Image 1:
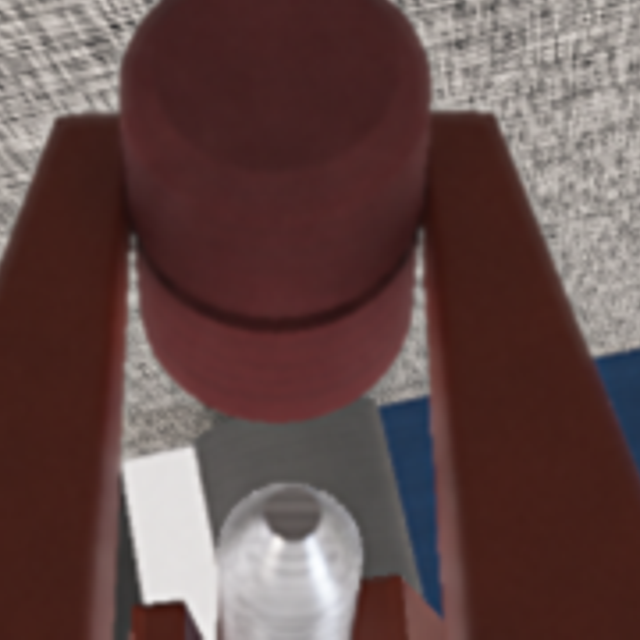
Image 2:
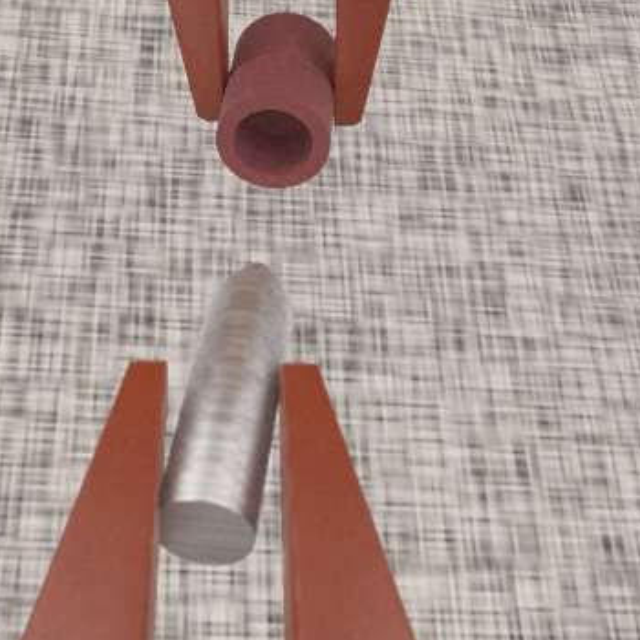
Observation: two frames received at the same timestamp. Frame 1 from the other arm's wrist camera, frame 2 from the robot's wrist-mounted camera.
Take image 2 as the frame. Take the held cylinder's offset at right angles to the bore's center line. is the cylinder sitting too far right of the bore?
yes
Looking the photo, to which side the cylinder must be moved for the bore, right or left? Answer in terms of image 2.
Left
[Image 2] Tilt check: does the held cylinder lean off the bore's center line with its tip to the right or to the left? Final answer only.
right
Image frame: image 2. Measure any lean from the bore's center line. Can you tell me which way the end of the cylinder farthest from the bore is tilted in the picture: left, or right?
Left
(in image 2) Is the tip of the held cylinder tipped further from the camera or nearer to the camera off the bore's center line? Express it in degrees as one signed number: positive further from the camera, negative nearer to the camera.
+1
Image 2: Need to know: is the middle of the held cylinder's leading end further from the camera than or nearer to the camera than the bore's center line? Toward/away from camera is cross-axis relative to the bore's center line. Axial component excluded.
nearer
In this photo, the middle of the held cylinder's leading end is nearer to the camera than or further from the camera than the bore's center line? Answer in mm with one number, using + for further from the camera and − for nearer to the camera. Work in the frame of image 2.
-1.3
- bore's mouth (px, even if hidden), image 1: [276, 294]
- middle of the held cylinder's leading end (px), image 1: [292, 514]
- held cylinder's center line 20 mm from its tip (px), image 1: [284, 631]
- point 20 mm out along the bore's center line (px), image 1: [277, 443]
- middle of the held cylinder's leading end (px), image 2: [257, 274]
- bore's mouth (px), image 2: [272, 143]
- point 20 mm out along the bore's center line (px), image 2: [257, 236]
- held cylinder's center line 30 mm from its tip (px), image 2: [216, 469]
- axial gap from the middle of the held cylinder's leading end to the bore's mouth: 28.5 mm
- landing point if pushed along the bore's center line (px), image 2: [279, 136]
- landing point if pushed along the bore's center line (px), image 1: [293, 312]
